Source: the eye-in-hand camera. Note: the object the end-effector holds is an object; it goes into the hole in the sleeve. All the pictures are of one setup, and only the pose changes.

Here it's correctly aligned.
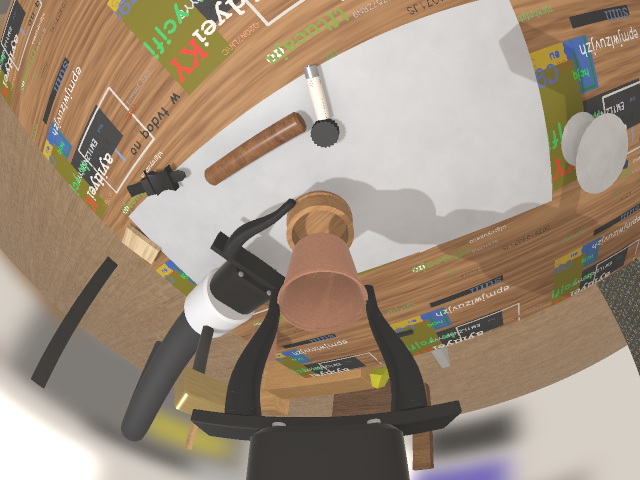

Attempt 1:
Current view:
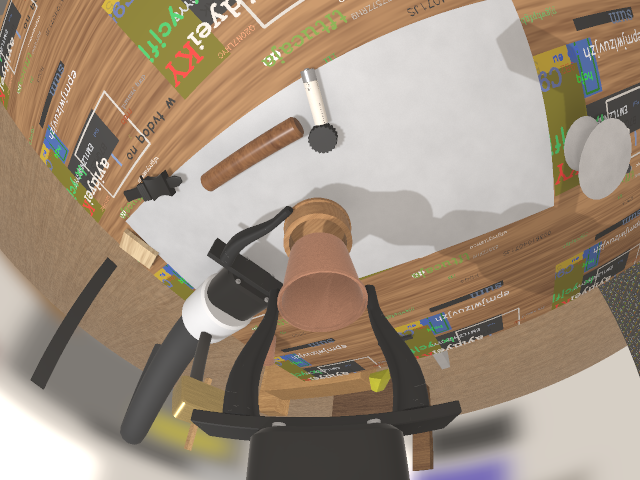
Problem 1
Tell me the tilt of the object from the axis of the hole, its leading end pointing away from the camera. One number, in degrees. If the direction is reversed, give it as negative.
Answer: -1
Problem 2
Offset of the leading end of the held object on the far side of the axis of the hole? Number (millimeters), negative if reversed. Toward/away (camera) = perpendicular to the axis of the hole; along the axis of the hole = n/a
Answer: -3.4
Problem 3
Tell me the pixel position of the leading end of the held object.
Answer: (318, 256)
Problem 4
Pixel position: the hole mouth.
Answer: (317, 244)

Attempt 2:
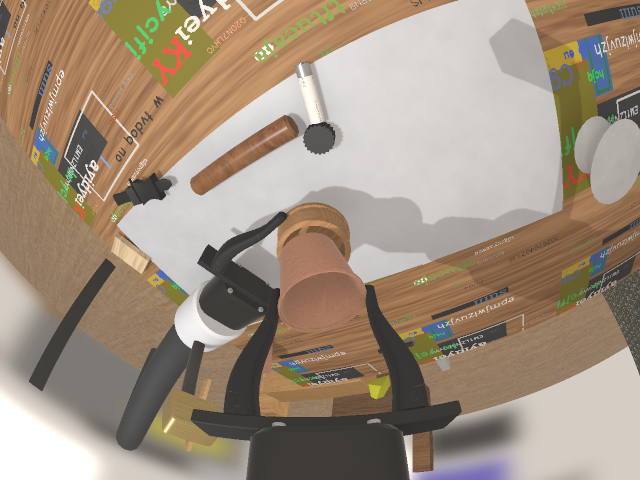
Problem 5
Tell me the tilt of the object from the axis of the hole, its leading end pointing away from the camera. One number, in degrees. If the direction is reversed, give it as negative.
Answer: -1
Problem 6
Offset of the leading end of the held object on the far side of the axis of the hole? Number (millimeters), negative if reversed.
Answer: 0.1
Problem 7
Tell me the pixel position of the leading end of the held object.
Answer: (308, 257)
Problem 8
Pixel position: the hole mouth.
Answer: (313, 252)

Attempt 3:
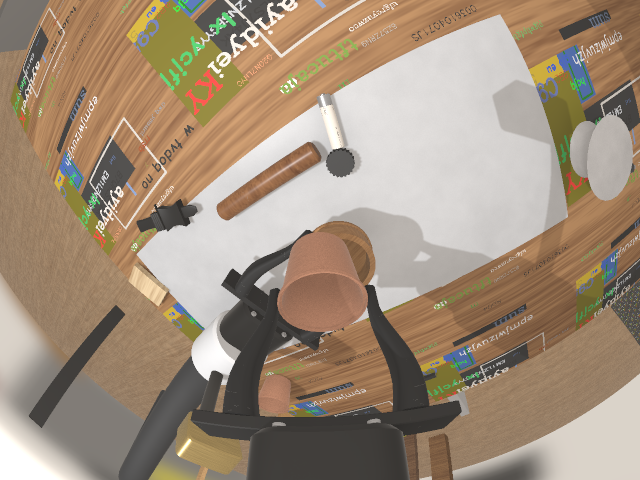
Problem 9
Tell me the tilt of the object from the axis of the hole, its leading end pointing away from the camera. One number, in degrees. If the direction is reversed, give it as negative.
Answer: -14
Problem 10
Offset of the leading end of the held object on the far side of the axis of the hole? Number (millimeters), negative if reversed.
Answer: -12.2
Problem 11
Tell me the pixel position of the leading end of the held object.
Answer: (319, 256)
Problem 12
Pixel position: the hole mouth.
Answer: (339, 267)
